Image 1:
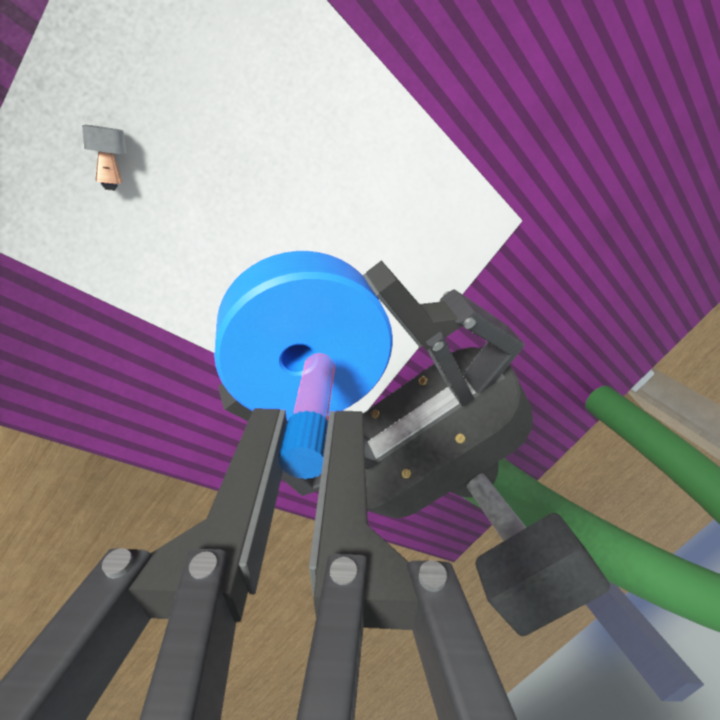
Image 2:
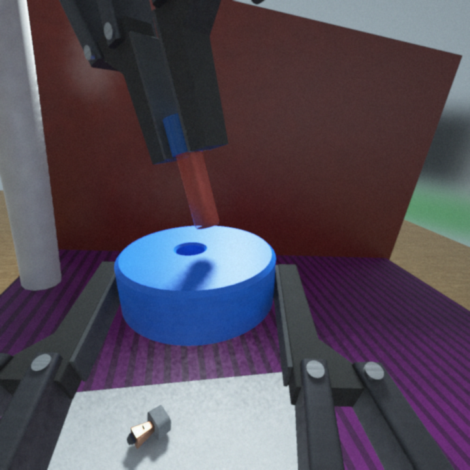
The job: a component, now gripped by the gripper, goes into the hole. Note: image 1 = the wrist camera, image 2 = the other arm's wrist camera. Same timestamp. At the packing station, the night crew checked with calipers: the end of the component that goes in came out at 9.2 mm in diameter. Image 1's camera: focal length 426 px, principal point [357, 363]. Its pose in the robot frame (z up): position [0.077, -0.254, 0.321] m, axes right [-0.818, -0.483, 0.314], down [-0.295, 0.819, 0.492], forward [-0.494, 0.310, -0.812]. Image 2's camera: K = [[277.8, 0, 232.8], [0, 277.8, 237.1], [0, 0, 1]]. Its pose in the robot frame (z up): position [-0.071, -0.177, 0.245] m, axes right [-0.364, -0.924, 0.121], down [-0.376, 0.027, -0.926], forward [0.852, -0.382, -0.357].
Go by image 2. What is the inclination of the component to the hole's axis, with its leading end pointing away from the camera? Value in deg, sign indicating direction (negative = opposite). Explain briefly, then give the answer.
If it were straight, the component would be seen about 71° from end-on
It's seen about 81° from end-on
Its rear end leans 81 - 71 = 10° farther from the camera, so its leading end points closer to the camera
=> -10

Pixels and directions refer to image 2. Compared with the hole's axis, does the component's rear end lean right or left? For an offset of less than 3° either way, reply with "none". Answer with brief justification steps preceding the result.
Leading end at [207, 226]
20 mm back along its center line: [193, 172]
If it were straight, that would be at [205, 171]
The difference has a component of 11.7 px left
At about 2.87 px/mm, that's 11.7 / 2.87 = 4.1 mm
Its rear end leans asin(4.1 / 20) = 12° that way, so its leading end points right
=> Left

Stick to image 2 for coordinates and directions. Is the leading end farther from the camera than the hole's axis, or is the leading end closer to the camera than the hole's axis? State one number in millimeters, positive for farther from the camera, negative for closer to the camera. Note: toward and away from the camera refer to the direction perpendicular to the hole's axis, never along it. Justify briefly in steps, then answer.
Image 2: leading end at [207, 226], hole at [190, 248]
Image 1: leading end at [320, 364], hole at [298, 359]
Let g be the gap along the axis, d the offset away from image 2's camera, and s the offset to the right in image 2
s ≈ 6.9 mm
In image 2 it looks 7.8 mm out along the axis: 0.92 g + 0.4 d - 0.01 s = 7.8
In image 1 it looks 2.7 mm out along the axis: 0.58 g - 0.63 d - 0.52 s = 2.7
Solving: g = 9.2 mm, d = -1.5 mm
=> -1.5

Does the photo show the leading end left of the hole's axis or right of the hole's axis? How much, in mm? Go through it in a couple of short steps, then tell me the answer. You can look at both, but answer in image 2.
Leading end at [207, 226], hole at [190, 248]
Gap along the axis ≈ 9.3 mm
Pushed straight in, it lands at [208, 249]
Its miss has a component of 18.1 px right
Scale that way ≈ 2.62 px/mm
Offset = 18.1 / 2.62 = 6.9 mm
=> 6.9 mm right
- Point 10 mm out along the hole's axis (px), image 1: [302, 378]
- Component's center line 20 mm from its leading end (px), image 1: [312, 408]
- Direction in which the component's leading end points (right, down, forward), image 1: [0.04, -0.60, 0.80]
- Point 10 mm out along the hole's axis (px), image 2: [188, 224]
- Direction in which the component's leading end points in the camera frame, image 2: [0.23, 0.95, 0.22]
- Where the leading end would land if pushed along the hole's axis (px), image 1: [315, 348]
